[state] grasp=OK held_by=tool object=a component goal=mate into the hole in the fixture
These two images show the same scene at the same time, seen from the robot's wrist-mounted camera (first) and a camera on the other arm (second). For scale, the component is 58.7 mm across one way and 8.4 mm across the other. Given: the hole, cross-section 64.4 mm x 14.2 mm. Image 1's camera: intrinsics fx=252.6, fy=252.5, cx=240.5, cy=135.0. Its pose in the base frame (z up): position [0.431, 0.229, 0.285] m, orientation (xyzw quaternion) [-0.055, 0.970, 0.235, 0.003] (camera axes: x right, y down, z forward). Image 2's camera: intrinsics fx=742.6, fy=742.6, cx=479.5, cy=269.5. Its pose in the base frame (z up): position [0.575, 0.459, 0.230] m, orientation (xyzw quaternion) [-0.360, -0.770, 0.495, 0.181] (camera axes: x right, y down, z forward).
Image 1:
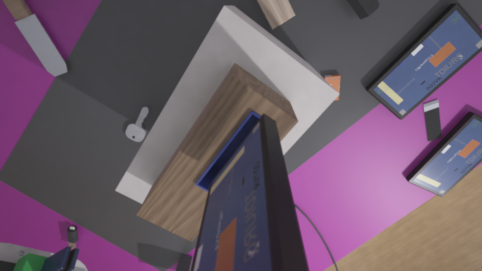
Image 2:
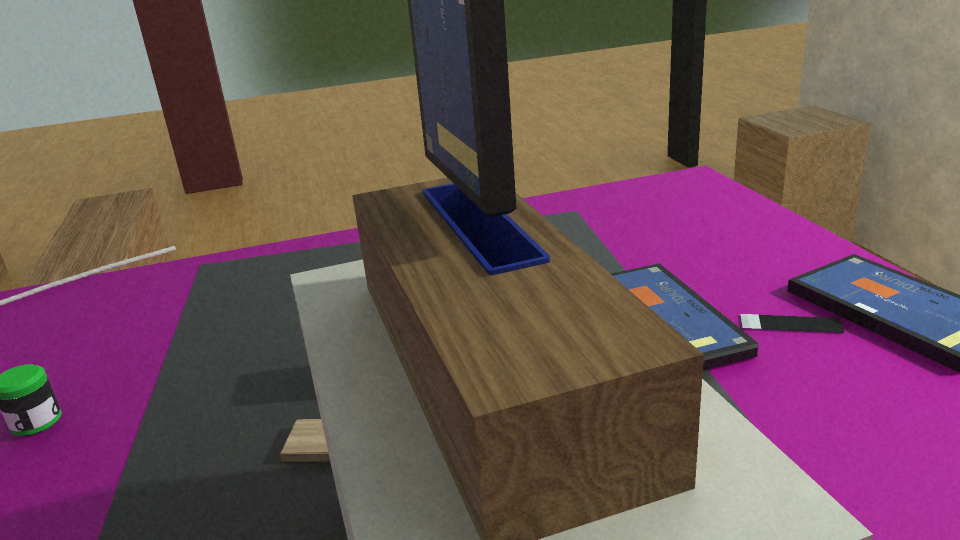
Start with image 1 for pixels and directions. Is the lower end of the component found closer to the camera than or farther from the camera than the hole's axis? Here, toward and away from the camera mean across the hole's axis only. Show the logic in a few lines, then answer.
Image 1: leading end at [240, 153], hole at [232, 157]
Image 2: leading end at [466, 184], hole at [478, 219]
Let g be the gap along the axis, d the offset away from image 1's camera, and s the offset to the right in image 1
s ≈ 5.0 mm
In image 1 it looks -3.3 mm out along the axis: 0.53 g + 0.84 d - 0.02 s = -3.3
In image 2 it looks 10.6 mm out along the axis: 0.92 g - 0.26 d + 0.28 s = 10.6
Solving: g = 7.6 mm, d = -8.6 mm
Final answer: closer
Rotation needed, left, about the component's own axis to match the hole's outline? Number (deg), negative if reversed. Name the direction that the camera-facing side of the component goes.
-1
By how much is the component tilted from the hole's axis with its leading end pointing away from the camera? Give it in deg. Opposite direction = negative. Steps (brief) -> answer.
Leading end at [240, 153]
50 mm back along its center line: [236, 213]
If it were straight, that would be at [236, 213]
The difference has a component of 0.0 px closer to the camera
At about 1.74 px/mm, that's 0.0 / 1.74 = 0.0 mm
Its back end leans asin(0.0 / 50) = 0° that way
Final answer: 0
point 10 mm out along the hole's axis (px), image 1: [231, 166]
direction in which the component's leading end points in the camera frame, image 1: [0.03, -0.46, 0.89]
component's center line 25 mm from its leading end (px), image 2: [458, 101]
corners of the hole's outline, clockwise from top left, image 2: [427, 189], [468, 181], [544, 256], [492, 267]
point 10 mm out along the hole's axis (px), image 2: [475, 186]
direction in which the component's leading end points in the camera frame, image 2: [0.08, 0.89, 0.44]
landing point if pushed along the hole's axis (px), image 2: [468, 207]
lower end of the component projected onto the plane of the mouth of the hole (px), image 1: [241, 146]
